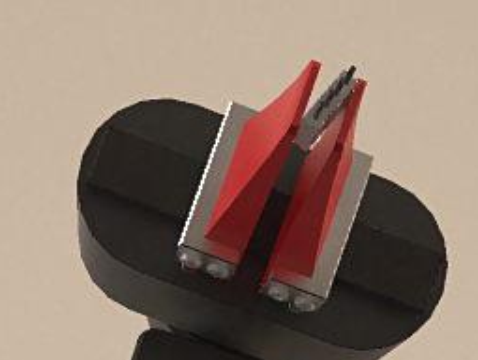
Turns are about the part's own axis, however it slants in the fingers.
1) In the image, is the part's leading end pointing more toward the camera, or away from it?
toward
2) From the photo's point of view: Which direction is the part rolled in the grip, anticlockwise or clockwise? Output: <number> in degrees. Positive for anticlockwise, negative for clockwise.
-21
